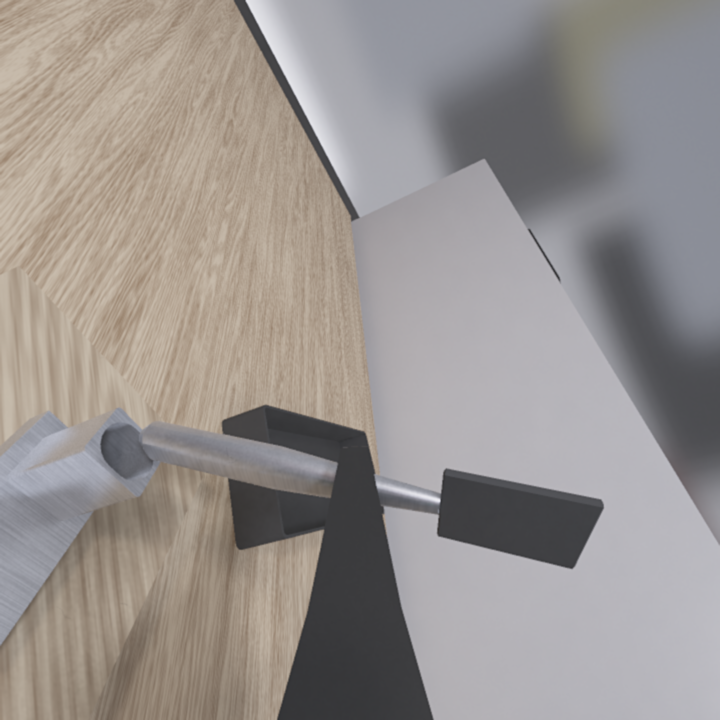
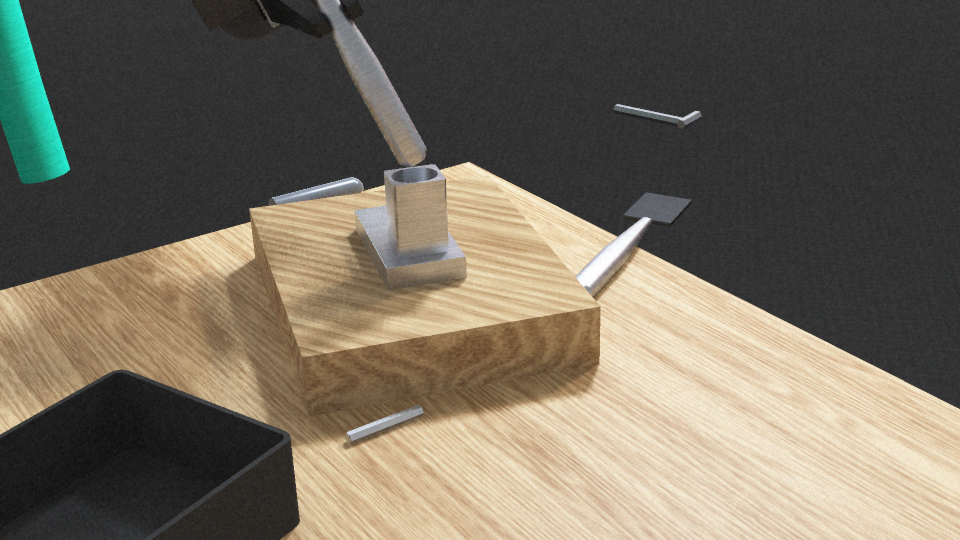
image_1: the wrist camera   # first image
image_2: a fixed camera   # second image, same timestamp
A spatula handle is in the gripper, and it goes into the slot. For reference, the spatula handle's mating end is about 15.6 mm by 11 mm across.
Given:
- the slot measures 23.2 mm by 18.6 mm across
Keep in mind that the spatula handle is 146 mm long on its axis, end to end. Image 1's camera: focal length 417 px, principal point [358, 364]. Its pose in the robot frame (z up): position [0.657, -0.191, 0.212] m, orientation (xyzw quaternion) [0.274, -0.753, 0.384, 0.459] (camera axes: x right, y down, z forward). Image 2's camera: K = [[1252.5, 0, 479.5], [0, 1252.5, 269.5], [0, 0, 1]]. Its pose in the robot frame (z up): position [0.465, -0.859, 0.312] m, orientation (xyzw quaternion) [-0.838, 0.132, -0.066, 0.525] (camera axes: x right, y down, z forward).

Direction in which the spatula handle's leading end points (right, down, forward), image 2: [0.46, 0.84, 0.28]
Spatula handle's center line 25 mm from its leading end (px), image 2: [391, 118]
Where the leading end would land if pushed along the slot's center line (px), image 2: [417, 177]
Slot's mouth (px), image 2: [414, 175]
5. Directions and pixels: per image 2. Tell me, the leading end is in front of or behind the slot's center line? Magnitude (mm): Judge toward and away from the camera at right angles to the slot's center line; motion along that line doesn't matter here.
2.9 mm in front
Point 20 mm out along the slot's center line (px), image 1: [170, 436]
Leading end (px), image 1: [147, 438]
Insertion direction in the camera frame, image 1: [-0.90, 0.33, 0.28]
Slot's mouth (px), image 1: [128, 451]
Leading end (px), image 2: [416, 162]
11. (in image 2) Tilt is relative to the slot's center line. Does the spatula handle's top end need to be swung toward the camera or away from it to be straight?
The top end needs to be swung toward the camera.
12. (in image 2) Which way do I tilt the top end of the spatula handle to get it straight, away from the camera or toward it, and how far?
Toward the camera, 9 degrees
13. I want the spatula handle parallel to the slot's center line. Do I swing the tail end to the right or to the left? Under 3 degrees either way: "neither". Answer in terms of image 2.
Right
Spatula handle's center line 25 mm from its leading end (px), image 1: [205, 451]
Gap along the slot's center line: 7.5 mm
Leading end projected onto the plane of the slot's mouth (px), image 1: [131, 444]
